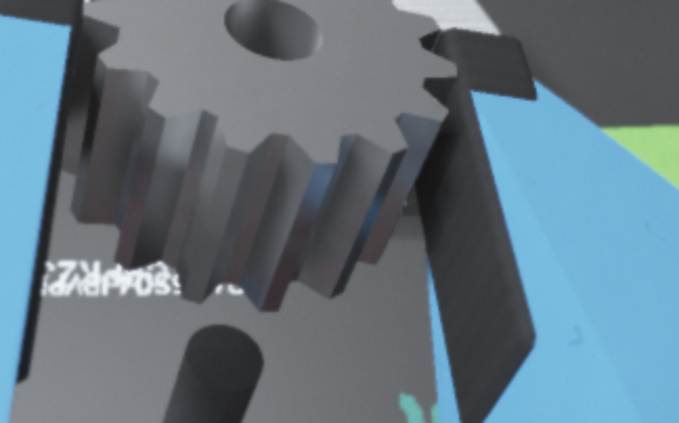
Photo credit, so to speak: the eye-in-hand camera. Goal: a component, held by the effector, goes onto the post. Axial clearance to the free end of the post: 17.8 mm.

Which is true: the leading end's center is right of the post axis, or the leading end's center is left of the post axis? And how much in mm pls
4.6 mm left
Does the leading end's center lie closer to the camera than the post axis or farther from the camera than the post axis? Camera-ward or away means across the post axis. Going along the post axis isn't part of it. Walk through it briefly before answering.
Leading end at [228, 175], post at [224, 356]
Gap along the axis ≈ 17.8 mm
Pushed straight on, it lands at [187, 309]
Its miss has a component of 32.6 px farther from the camera
Scale that way ≈ 8.79 px/mm
Offset = 32.6 / 8.79 = 3.7 mm
Answer: Farther
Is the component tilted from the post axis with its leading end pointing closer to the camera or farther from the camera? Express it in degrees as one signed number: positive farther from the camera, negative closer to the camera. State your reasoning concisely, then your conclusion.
If it were straight, the component would be seen about 47° from end-on
It's seen about 47° from end-on
Its tail end leans 47 - 47 = 0°
Answer: 0
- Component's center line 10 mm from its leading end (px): [256, 83]
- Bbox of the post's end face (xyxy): [186, 324, 263, 391]
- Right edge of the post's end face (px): [262, 370]
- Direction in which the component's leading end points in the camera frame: [-0.20, 0.75, 0.64]
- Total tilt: 0°
